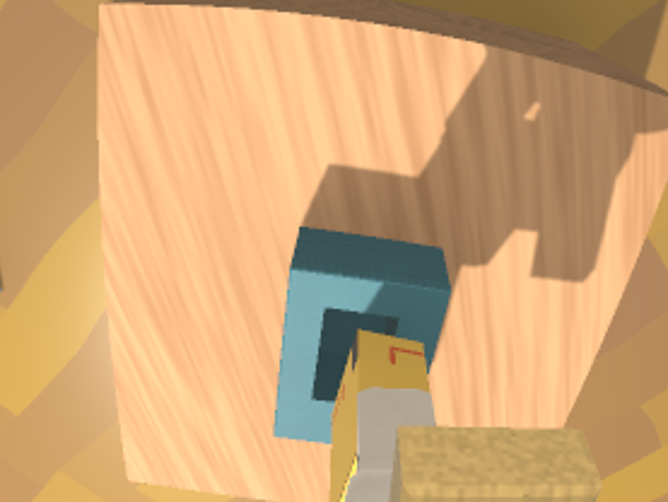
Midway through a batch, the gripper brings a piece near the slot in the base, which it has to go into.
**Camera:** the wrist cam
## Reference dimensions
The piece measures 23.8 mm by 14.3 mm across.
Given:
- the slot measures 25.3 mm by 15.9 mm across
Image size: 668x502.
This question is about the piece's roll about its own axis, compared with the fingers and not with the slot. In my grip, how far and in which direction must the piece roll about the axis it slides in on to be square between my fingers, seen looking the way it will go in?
12° counterclockwise
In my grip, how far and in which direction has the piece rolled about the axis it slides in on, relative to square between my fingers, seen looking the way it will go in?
12° clockwise
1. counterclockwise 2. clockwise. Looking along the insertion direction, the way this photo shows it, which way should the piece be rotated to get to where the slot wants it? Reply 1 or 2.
1
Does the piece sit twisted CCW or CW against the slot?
It sits twisted 5° CW.
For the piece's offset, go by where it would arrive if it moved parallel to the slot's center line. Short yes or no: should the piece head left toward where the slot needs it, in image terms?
Yes
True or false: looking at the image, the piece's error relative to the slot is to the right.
True
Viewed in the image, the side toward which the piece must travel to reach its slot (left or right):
Left
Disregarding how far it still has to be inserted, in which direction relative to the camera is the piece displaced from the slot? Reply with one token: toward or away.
away
